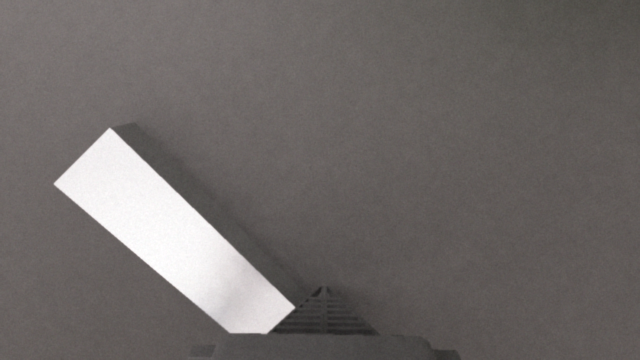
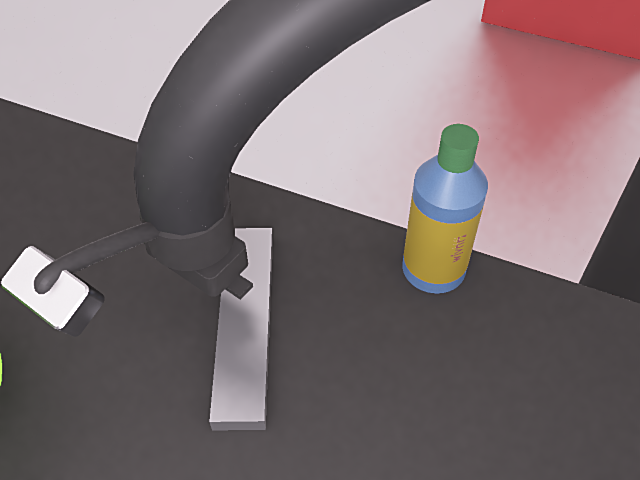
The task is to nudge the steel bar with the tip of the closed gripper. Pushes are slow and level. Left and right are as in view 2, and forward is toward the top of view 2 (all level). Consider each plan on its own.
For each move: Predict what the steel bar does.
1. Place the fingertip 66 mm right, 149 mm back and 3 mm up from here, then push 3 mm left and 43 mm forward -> It slides along with almost no turn.
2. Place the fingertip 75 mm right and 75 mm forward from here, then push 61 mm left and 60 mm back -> It slides, and turns counterclockwise by about 20° (seen from above).
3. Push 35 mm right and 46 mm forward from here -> It slides, and turns clockwise by about 15° (seen from above).
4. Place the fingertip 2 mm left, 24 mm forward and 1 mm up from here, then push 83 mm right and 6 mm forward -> It slides, and turns clockwise by about 35° (seen from above).
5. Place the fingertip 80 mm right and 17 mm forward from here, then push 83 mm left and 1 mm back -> It slides, and turns counterclockwise by about 35° (seen from above).
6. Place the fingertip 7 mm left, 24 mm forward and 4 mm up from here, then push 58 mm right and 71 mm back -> It slides, and turns clockwise by about 10° (seen from above).
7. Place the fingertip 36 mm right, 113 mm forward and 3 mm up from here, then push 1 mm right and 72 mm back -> It slides along with almost no turn.
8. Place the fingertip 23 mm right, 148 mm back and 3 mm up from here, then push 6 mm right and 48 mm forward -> It slides along with almost no turn.
